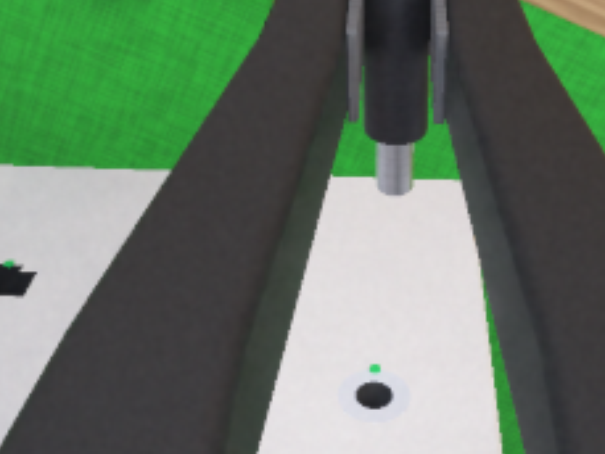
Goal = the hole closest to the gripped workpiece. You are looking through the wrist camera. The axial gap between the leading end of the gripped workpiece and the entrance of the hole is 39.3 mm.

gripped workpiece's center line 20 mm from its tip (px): (396, 73)
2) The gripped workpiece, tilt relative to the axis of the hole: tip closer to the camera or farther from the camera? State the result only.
farther
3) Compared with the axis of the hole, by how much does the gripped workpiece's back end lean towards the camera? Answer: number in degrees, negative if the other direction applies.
4
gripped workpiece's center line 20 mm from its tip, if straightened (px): (399, 69)
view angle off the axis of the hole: 47 deg
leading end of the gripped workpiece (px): (394, 189)
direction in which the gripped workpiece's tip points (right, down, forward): [-0.01, 0.89, 0.46]
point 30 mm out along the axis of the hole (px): (379, 244)
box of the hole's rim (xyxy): [355, 381, 392, 409]
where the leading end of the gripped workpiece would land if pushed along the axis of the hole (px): (387, 391)
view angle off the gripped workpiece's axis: 54 deg
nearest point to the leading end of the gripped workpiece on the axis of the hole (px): (380, 192)
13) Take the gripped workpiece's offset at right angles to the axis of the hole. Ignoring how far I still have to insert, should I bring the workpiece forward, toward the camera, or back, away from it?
I should bring it forward.
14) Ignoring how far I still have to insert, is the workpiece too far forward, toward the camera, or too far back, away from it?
It's too far back.
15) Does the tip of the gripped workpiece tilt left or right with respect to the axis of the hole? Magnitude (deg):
1 deg right
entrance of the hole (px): (374, 395)
